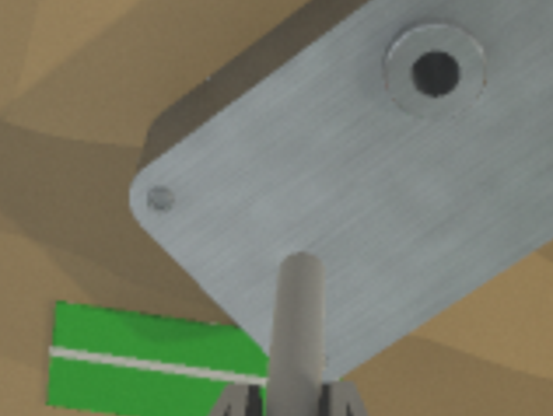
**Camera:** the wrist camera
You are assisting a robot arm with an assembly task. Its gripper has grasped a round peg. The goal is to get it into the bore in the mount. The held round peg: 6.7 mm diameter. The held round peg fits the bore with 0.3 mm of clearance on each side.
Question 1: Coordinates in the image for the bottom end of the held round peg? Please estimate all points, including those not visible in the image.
(301, 270)
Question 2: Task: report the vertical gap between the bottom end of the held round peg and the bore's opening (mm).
25 mm
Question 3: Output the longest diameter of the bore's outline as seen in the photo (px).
50 px
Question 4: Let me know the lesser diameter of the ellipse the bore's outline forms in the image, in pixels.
46 px
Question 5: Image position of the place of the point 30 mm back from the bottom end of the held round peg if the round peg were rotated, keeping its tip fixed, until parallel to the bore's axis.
(294, 399)
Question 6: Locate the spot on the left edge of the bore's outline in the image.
(410, 75)
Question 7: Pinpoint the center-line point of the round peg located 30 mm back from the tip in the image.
(293, 399)
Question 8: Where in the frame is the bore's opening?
(435, 74)
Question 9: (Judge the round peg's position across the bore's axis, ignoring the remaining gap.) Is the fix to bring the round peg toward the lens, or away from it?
Toward the lens, 18 mm.
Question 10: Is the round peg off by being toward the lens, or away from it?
Away from the lens, 18 mm.
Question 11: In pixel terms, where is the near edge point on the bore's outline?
(435, 50)
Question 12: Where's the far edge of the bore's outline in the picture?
(435, 97)
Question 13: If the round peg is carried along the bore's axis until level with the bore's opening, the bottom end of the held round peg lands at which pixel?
(306, 189)
